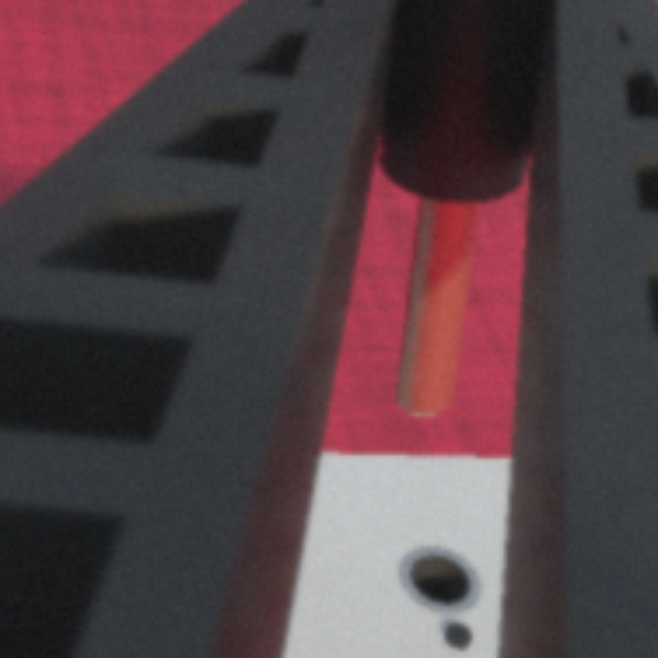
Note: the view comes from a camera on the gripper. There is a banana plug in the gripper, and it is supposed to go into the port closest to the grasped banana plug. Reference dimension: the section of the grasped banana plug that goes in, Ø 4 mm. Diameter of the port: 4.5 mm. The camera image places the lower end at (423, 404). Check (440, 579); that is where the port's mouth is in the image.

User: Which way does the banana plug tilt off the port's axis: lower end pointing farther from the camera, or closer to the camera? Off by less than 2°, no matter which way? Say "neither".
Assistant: closer
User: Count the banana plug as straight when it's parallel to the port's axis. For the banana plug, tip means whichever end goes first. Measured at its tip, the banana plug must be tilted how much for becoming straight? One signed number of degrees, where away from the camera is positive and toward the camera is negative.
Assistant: +3.4°
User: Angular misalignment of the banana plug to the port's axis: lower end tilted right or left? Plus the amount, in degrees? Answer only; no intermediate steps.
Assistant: right, 12.2°
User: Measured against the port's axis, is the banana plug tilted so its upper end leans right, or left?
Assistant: left
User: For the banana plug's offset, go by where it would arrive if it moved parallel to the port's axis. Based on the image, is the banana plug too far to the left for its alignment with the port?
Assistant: Yes
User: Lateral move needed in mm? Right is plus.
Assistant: 5.6 mm
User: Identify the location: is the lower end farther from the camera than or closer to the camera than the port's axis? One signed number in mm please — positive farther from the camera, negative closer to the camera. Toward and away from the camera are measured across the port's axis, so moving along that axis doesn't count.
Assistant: -1.9
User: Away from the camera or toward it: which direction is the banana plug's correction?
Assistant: Away from the camera.
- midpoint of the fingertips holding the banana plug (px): (470, 25)
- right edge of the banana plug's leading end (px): (443, 408)
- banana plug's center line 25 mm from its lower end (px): (465, 68)
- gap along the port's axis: 14.9 mm
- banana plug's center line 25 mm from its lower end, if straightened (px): (538, 102)
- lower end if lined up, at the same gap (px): (505, 418)
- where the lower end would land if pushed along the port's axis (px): (360, 567)
